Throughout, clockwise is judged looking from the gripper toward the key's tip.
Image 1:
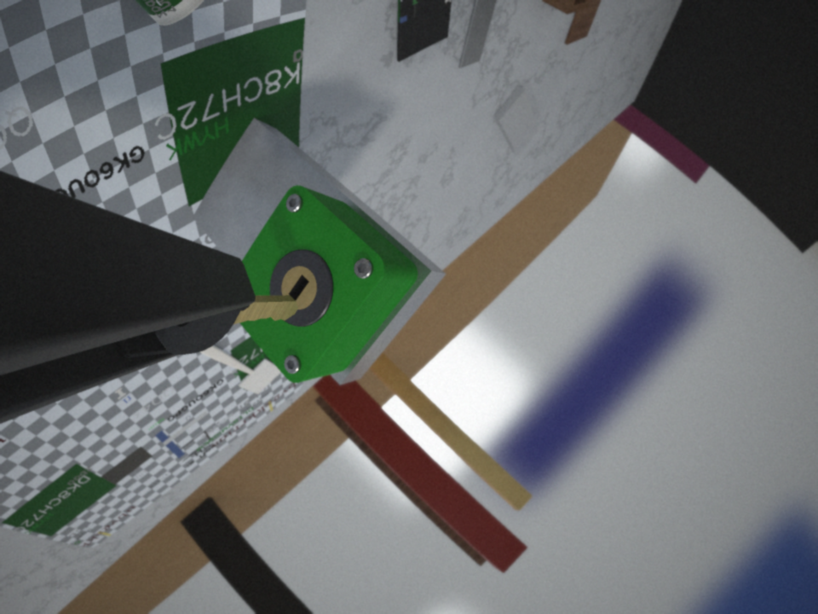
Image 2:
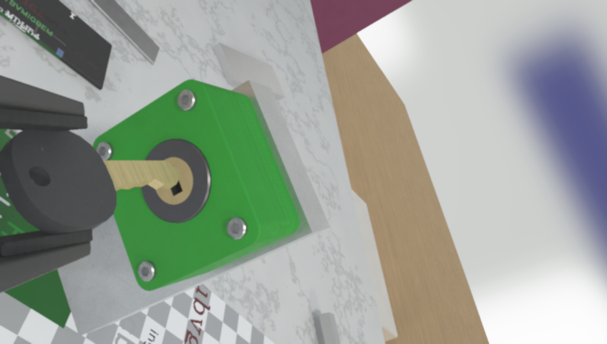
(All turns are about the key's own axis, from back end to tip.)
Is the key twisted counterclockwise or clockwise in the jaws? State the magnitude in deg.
Counterclockwise, 26°
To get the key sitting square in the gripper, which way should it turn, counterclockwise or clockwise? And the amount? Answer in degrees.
Clockwise, 26°
